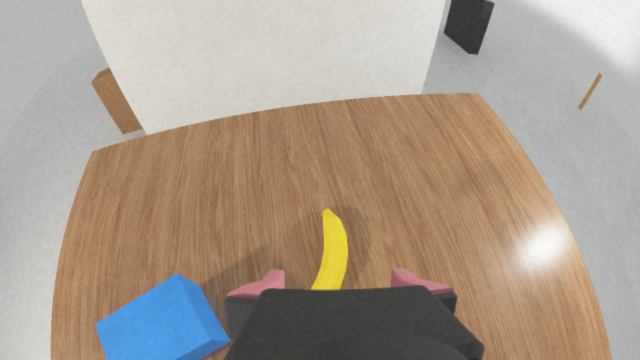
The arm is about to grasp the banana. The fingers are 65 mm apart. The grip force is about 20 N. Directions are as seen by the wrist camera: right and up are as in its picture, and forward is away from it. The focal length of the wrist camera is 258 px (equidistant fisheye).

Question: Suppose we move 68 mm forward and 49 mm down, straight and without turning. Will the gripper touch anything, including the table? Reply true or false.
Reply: false

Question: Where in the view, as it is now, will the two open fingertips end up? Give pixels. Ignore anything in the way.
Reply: (296, 303) and (368, 302)

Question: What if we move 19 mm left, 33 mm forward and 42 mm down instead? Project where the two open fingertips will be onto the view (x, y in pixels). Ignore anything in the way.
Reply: (267, 315) and (351, 317)

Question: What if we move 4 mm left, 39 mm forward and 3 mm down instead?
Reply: (285, 268) and (371, 268)

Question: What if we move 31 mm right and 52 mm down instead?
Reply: (334, 351) and (425, 343)

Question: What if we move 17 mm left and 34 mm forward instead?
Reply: (268, 265) and (356, 267)

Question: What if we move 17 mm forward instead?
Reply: (288, 274) and (384, 273)

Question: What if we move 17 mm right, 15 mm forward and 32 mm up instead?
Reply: (312, 229) and (411, 227)

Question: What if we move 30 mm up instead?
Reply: (283, 236) and (393, 236)

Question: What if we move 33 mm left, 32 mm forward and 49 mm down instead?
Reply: (250, 321) and (332, 325)
